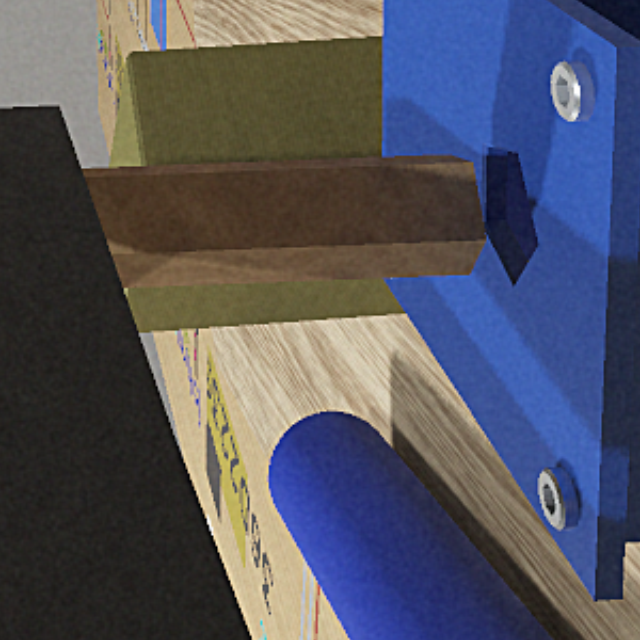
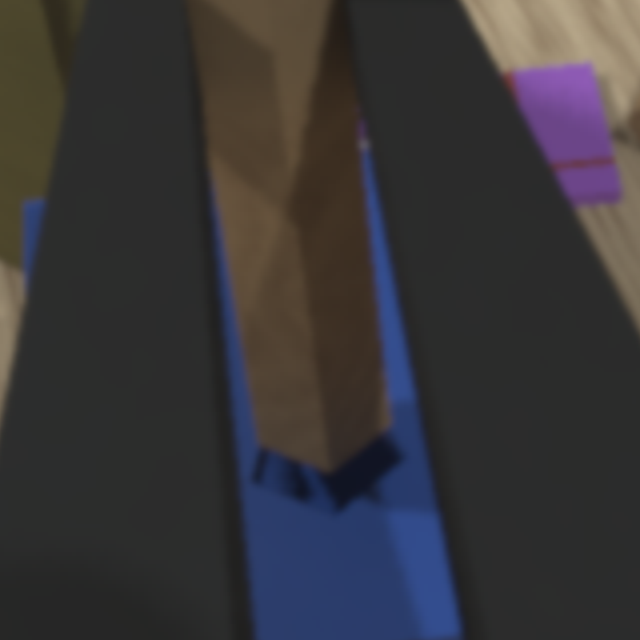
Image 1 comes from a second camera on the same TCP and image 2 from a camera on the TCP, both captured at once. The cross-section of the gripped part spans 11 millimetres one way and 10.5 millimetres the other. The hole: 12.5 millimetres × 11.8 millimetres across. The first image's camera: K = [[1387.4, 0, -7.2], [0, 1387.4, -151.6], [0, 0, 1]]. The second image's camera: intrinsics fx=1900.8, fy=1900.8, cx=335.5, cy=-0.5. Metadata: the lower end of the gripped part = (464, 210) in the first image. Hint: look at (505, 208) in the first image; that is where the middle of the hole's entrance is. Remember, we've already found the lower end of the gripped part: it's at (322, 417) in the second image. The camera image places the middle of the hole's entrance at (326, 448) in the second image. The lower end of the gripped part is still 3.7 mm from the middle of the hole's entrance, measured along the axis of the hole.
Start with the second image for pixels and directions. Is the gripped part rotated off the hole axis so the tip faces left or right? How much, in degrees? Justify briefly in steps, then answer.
Tip at (322, 417)
30 mm back along its center line: (284, 139)
If it were straight, that would be at (283, 153)
The difference has a component of 3.0 px right
At about 13.83 px/mm, that's 3.0 / 13.83 = 0.2 mm
Its rear end leans asin(0.2 / 30) = 0° that way
Answer: 0°
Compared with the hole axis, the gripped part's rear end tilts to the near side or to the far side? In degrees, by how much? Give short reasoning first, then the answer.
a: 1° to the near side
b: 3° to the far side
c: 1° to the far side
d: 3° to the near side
If it were straight, the gripped part would be seen about 39° from end-on
It's seen about 42° from end-on
Its rear end leans 42 - 39 = 3° to the far side, so its tip points to the near side
Answer: b
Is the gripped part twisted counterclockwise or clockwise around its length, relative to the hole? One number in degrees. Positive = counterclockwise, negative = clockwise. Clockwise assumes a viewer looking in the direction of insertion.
0
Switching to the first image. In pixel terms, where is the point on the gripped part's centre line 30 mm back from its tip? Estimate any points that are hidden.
(137, 222)
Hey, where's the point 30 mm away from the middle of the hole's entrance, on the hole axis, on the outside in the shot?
(180, 231)
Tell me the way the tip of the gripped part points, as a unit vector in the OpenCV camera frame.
[1.00, -0.04, -0.01]
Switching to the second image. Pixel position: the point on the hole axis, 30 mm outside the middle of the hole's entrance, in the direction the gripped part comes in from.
(288, 192)
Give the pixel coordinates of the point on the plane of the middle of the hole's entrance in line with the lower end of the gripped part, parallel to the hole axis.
(326, 446)
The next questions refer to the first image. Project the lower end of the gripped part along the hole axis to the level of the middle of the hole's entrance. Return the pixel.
(504, 207)
